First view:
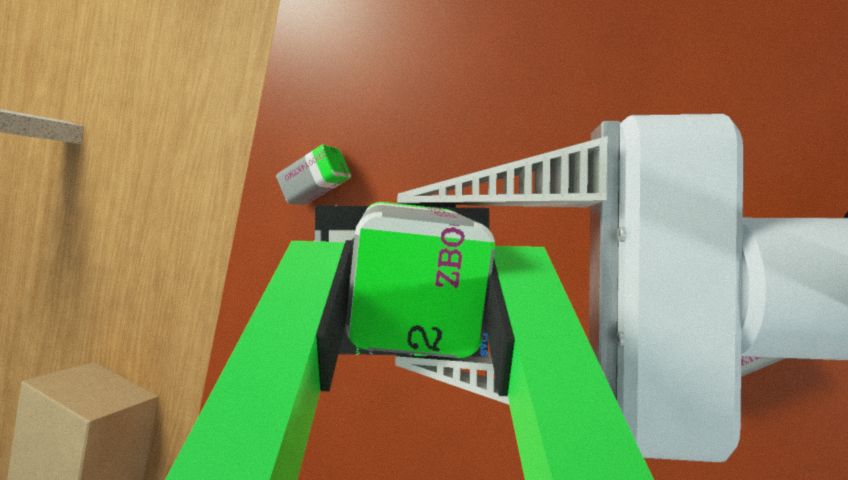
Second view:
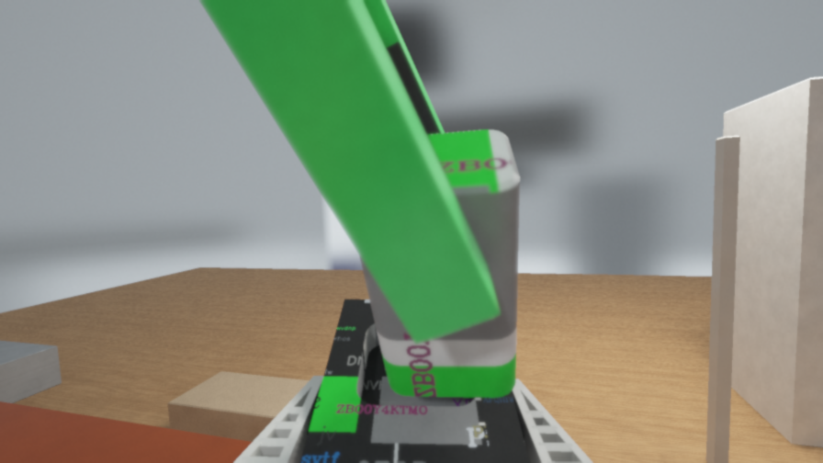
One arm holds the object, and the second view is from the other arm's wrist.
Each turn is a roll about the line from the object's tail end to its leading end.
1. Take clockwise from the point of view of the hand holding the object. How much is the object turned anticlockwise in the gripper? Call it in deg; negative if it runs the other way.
-5
